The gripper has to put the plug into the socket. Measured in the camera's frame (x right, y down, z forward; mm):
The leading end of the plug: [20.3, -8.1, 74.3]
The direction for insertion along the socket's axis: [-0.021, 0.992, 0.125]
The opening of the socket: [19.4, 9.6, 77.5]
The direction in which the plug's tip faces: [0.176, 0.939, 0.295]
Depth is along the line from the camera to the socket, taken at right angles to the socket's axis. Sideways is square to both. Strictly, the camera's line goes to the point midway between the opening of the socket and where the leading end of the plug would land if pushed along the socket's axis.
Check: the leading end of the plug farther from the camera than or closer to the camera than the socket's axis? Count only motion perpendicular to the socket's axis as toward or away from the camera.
Closer
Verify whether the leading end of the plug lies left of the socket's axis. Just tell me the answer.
No
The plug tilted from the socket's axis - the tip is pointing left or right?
Right
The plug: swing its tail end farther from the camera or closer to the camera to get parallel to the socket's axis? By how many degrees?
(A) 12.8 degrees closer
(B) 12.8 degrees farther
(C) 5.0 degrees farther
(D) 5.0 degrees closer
B
